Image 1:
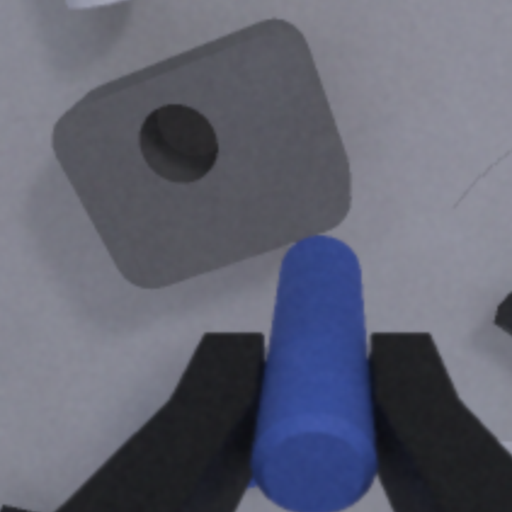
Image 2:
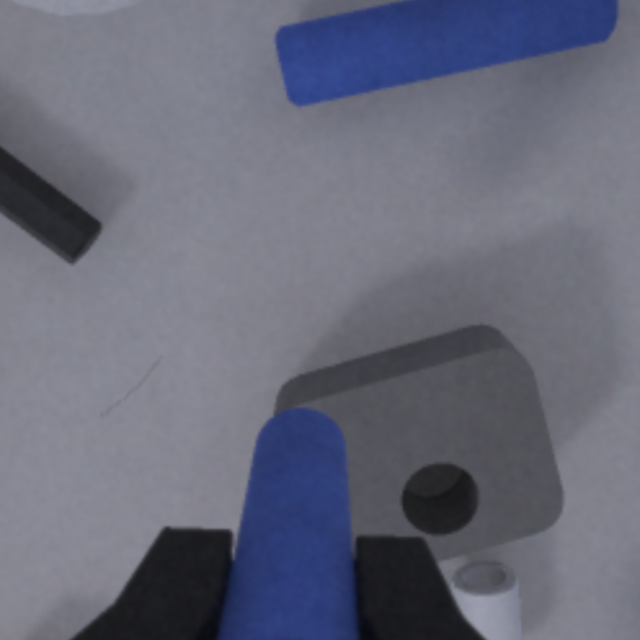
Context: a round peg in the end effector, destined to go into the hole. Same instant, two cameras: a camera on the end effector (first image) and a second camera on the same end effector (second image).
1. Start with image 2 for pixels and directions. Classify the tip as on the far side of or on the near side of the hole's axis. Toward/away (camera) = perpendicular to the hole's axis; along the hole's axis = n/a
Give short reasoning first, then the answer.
Image 2: tip at (300, 446), hole at (440, 499)
Image 1: tip at (320, 271), hole at (178, 144)
Let g be the gap along the axis, d the offset away from image 2's camera, and s the offset to the right in image 2
s ≈ -23.7 mm
In image 2 it looks -15.5 mm out along the axis: 0.44 g + 0.89 d + 0.14 s = -15.5
In image 1 it looks 5.5 mm out along the axis: 0.32 g - 0.64 d + 0.7 s = 5.5
Solving: g = 20.9 mm, d = -24.0 mm
So: near side
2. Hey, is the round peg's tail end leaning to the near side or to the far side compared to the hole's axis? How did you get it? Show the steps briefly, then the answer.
If it were straight, the round peg would be seen about 21° from end-on
It's seen about 24° from end-on
Its tail end leans 24 - 21 = 3° to the far side, so its tip points to the near side
So: far side
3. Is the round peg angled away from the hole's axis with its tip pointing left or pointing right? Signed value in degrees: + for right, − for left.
1
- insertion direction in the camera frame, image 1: [0.00, -0.54, 0.84]
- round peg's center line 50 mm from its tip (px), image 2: (289, 625)
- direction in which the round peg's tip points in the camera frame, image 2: [-0.05, -0.25, 0.97]
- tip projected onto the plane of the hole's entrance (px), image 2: (303, 407)
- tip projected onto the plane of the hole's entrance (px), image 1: (322, 229)
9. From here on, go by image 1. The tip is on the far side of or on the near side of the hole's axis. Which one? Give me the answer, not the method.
far side
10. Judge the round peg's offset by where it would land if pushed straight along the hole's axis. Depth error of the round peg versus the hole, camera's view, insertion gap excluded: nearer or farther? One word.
farther
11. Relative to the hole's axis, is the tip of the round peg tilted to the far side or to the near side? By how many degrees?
far side, 2°
